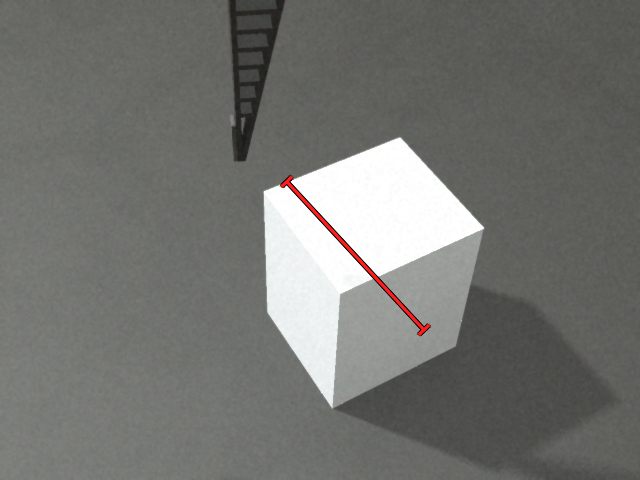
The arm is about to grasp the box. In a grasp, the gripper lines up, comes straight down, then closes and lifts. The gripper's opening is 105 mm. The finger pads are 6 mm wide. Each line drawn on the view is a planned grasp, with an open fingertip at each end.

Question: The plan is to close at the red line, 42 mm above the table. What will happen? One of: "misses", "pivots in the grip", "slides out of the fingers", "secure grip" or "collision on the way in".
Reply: secure grip
